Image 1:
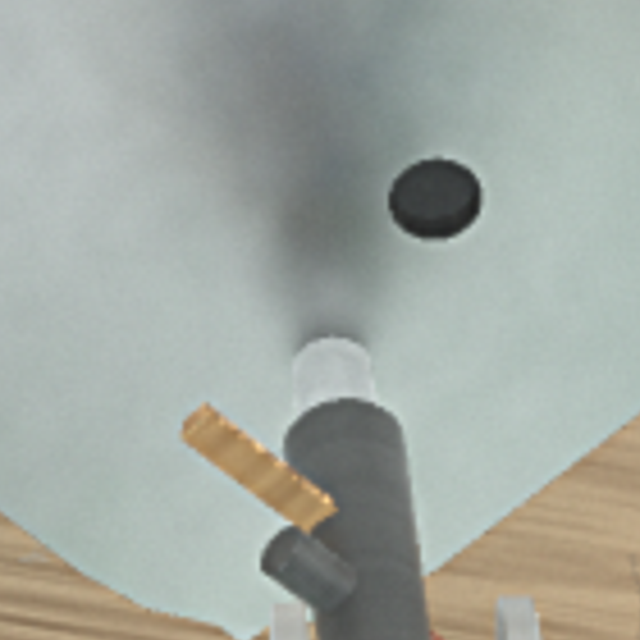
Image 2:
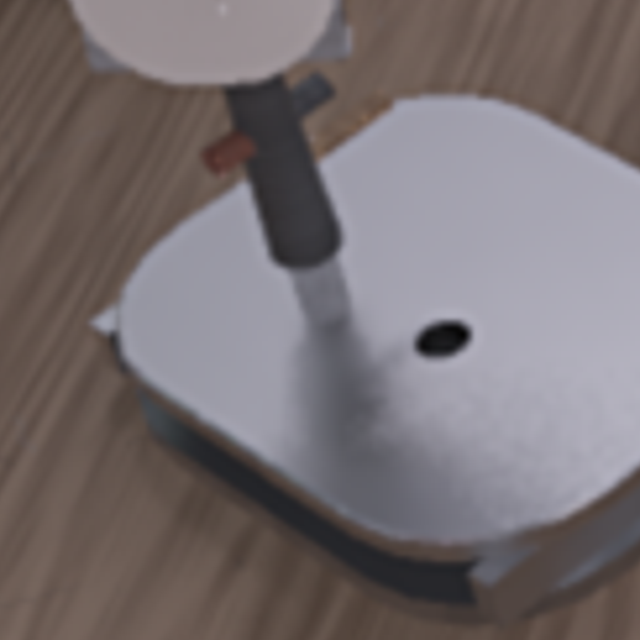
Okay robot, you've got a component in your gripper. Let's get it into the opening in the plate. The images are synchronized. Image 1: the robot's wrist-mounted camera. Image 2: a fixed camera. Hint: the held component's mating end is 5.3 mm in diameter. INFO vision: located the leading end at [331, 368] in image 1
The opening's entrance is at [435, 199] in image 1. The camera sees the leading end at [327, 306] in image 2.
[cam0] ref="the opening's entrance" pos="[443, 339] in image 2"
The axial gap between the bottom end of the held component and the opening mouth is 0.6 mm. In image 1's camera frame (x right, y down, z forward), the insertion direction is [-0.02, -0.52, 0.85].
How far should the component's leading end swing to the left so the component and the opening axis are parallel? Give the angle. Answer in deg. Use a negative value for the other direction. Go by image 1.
-3
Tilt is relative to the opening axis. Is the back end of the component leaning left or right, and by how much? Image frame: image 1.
Right, 3°
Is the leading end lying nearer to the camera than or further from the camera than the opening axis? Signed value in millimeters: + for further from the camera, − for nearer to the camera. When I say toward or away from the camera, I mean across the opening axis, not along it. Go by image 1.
11.5
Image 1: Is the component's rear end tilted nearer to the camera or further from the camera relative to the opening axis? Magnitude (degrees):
further, 1 degree
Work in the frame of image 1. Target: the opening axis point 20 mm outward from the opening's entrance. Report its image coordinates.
[462, 377]
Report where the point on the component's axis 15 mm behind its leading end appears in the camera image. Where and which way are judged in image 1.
[353, 507]
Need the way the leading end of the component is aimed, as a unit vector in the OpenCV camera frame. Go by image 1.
[-0.07, -0.53, 0.85]
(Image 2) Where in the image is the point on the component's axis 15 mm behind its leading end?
[292, 201]
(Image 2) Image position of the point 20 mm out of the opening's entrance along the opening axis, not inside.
[401, 189]
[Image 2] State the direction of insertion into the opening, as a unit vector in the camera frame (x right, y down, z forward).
[0.09, 0.78, 0.62]
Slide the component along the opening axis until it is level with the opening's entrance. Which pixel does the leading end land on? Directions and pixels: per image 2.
[328, 311]
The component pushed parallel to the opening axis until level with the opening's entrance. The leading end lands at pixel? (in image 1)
[330, 363]
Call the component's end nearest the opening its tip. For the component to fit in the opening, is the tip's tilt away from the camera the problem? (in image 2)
Yes
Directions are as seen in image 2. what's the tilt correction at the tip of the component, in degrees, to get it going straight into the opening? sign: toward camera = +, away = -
+3°
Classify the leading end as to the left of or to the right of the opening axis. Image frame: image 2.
left
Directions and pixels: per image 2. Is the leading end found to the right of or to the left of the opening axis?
left
